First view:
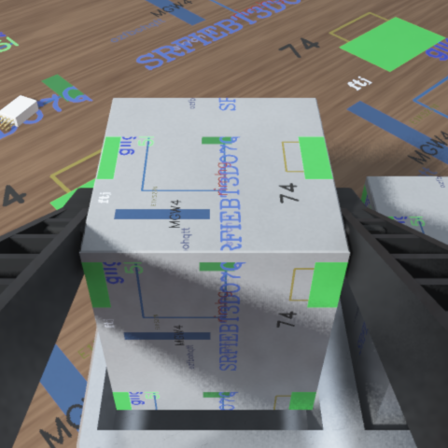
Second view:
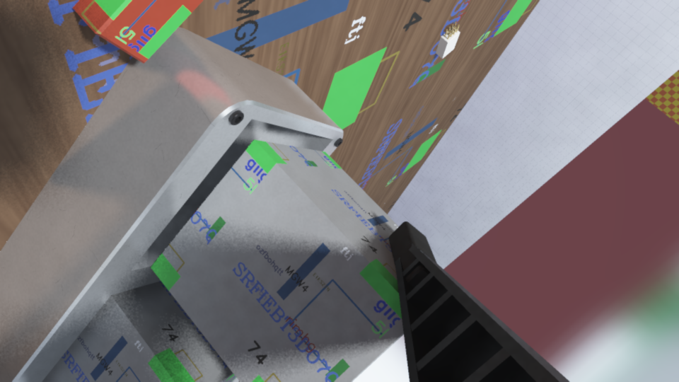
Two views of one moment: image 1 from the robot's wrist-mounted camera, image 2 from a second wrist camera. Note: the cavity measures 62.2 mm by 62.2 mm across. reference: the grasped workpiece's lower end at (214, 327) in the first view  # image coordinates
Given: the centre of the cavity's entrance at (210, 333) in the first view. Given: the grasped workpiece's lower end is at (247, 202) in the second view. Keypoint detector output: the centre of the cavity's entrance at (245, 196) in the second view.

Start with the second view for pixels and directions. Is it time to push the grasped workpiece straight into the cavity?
Yes. It's lined up and straight, so push it straight in.
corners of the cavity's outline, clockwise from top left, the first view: (122, 256), (299, 257), (323, 430), (96, 430)
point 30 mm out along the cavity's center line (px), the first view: (210, 271)
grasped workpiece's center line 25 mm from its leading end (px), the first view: (214, 276)
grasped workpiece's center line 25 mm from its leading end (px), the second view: (293, 253)
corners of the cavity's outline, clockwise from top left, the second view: (251, 119), (333, 139), (241, 244), (130, 271)
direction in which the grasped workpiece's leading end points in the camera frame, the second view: [-0.68, -0.70, 0.23]
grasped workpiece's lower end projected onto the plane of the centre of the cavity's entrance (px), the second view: (244, 198)
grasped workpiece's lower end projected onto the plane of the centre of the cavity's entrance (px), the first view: (214, 330)
